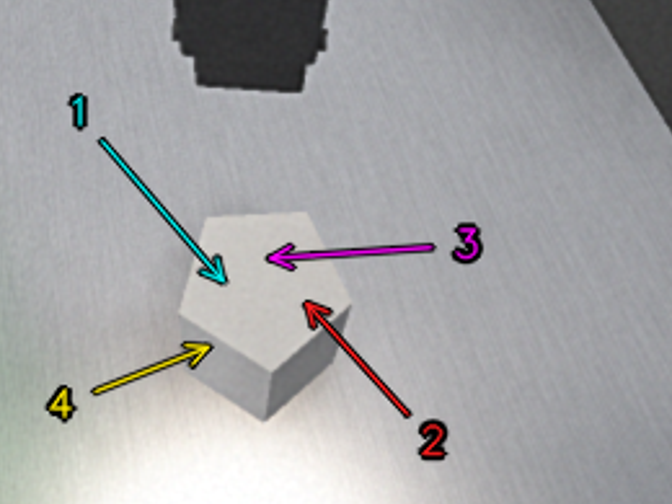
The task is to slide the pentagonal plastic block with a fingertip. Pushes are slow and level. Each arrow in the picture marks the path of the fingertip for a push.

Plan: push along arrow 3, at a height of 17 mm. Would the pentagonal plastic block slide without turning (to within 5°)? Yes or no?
No

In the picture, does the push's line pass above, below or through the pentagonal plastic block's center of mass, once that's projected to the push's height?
Above it

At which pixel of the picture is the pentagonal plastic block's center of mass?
[259, 313]

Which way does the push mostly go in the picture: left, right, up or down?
left

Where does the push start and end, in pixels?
From [431, 247] to [270, 258]
